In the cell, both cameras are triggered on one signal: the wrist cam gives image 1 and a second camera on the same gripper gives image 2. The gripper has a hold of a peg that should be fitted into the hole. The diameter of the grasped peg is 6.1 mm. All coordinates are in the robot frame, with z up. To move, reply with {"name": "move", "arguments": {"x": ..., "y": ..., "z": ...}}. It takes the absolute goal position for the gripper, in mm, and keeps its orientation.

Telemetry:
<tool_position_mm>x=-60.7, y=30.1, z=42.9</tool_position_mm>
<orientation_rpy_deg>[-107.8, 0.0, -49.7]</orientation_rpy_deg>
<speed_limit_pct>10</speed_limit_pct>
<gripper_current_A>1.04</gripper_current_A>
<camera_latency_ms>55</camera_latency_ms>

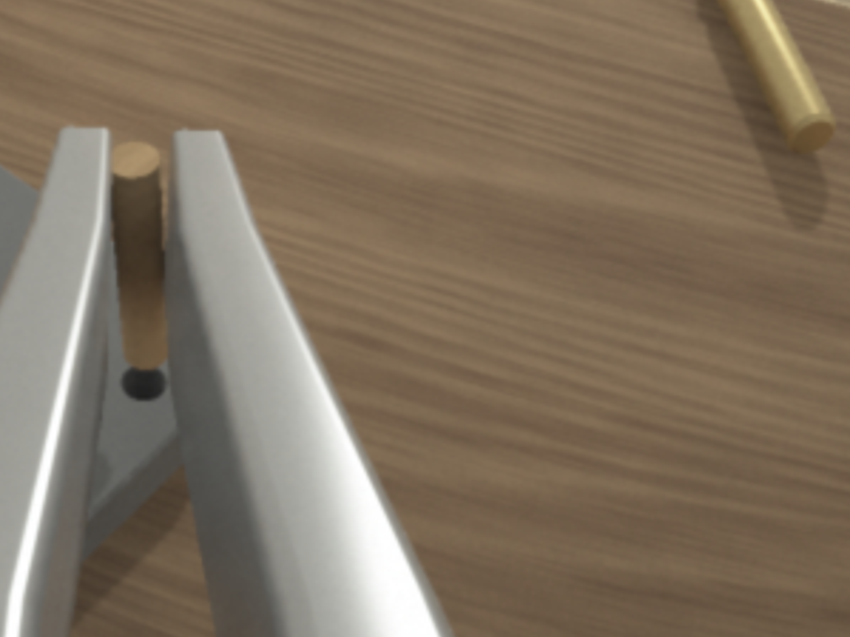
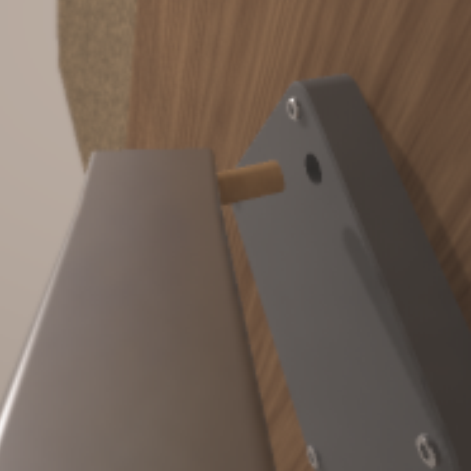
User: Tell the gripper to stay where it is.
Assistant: {"name": "move", "arguments": {"x": -60.7, "y": 30.1, "z": 42.9}}
